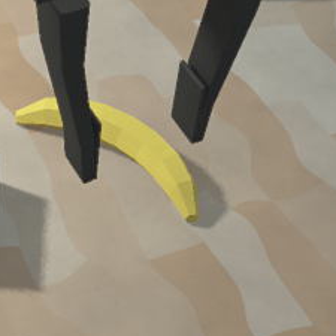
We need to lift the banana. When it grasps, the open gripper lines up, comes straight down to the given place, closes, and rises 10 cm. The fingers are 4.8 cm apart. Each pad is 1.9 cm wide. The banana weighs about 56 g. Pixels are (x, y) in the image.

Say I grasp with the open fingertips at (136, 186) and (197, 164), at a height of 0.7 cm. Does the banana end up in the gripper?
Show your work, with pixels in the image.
Way in: clear.
The fingers overlap it by 1.6 cm from their tips.
Width at the pads: 2.7 cm
Once gripped, the pads press on it about 5° from head-on.
Weight: about 56 g
Center of mass: (120, 140), 4.2 cm horizontally from the middle of where it's gripped
The pads can hold that.
Answer: Yes
